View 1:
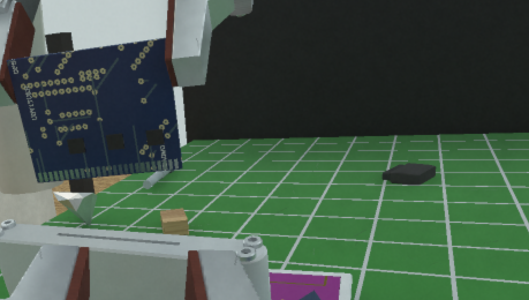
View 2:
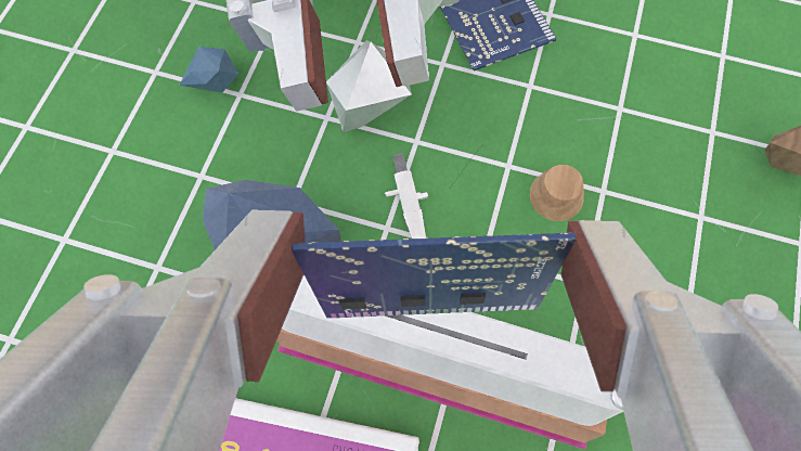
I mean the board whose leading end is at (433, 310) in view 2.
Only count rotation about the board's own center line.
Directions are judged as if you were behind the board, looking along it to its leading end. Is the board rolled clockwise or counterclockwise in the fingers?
counterclockwise

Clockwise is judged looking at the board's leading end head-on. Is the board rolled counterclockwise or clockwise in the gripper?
clockwise

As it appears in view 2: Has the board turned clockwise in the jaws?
no
